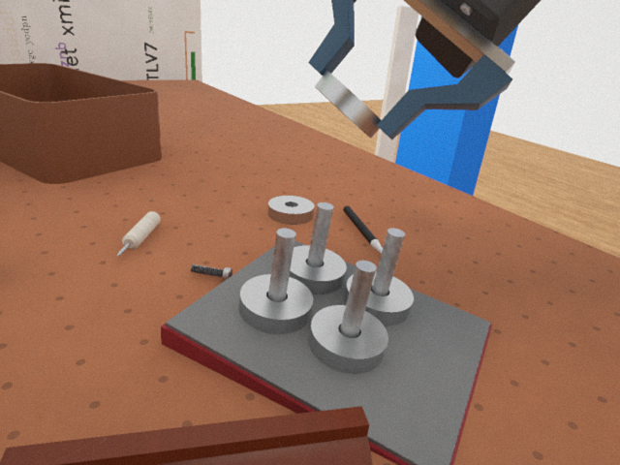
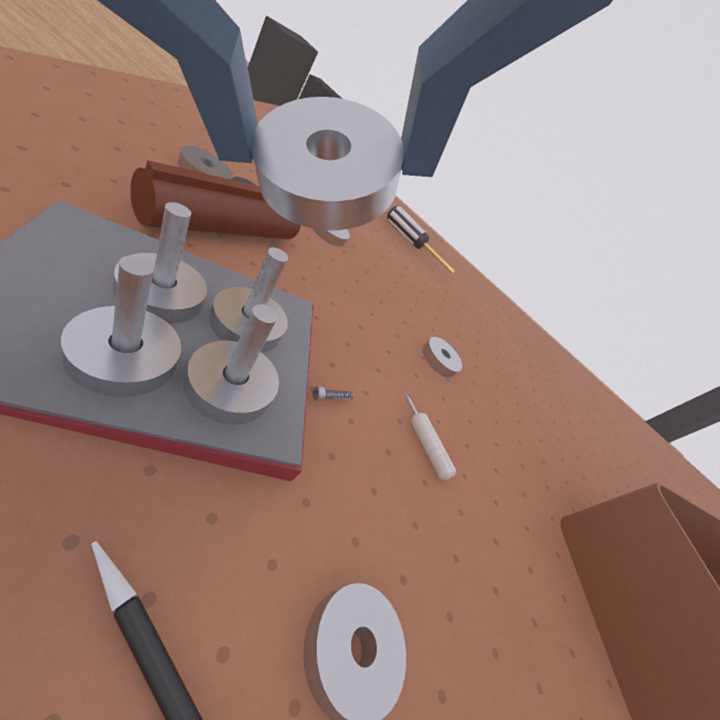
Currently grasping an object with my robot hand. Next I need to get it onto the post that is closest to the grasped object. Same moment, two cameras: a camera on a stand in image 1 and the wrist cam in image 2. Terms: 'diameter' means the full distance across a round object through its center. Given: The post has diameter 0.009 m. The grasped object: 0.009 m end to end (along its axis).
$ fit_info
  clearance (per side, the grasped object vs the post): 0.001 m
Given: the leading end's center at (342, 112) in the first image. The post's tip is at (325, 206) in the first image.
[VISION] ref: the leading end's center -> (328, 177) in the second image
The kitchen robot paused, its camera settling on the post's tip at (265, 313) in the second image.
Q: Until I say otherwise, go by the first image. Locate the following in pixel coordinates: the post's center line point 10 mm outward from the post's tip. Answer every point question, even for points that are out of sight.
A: (328, 189)
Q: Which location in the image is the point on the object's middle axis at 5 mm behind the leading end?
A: (349, 104)
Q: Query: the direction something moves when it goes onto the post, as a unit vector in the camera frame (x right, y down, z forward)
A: [-0.15, 0.87, 0.47]
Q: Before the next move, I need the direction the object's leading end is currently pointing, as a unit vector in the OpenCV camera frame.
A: [-0.65, 0.71, 0.26]
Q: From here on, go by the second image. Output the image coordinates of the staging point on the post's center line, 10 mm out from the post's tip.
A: (275, 292)
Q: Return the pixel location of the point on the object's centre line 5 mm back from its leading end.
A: (328, 160)
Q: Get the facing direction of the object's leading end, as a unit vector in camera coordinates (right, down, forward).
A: [-0.08, 0.40, 0.91]
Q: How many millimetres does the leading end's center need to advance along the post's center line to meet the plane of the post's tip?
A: 50.8 mm
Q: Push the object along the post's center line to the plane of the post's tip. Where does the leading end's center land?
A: (265, 311)
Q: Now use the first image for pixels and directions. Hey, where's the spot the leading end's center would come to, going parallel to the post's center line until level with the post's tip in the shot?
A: (324, 206)
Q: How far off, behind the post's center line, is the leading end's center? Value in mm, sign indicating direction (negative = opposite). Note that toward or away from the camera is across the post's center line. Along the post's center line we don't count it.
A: -1.1
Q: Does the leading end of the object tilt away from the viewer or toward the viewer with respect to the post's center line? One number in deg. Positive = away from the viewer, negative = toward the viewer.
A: -11.7
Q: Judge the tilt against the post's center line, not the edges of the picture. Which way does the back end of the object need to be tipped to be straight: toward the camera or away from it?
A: The back end needs to be tipped toward the camera.
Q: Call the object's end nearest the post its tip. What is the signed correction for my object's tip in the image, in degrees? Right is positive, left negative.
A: 31.0°
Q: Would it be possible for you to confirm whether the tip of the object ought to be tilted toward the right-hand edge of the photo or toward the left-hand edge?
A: It ought to be tilted toward the right-hand edge.
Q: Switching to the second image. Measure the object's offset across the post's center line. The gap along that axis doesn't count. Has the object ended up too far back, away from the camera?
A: Yes
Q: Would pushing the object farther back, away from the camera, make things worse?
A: Yes
